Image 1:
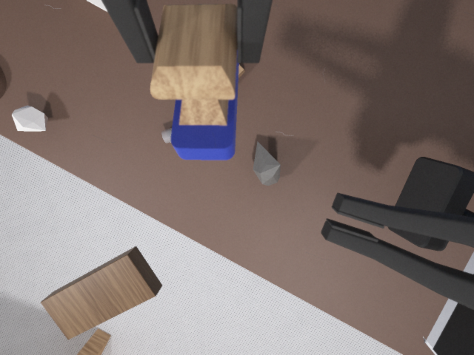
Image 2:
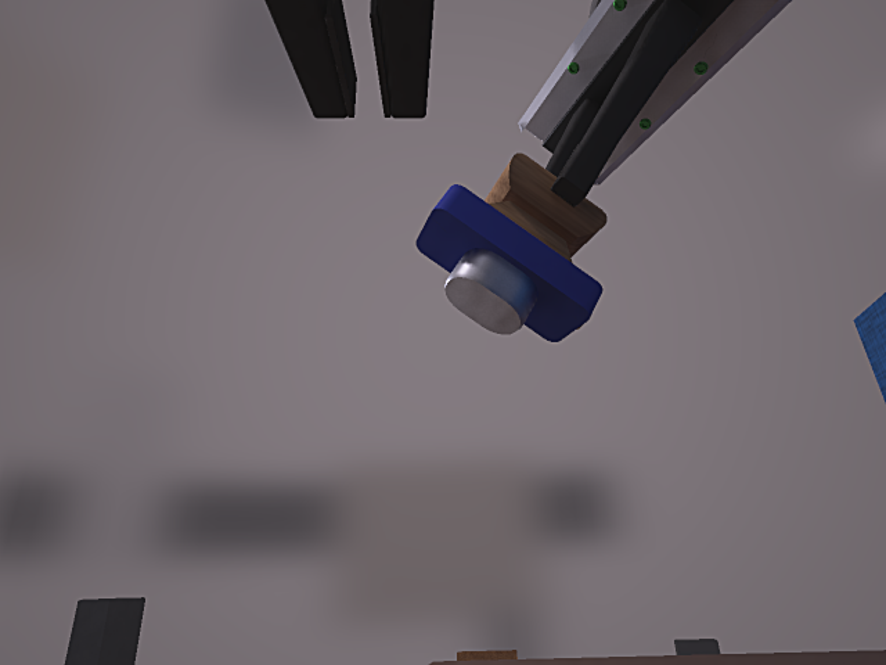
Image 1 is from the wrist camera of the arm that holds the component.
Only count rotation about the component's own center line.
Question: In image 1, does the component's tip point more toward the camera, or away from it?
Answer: Away

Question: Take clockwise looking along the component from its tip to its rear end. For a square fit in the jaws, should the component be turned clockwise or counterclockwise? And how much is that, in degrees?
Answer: 2° clockwise

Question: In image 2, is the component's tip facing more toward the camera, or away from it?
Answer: Toward

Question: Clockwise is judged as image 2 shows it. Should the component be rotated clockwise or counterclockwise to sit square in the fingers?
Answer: Clockwise

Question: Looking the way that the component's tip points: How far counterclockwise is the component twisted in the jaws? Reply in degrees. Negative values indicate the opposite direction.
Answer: -2
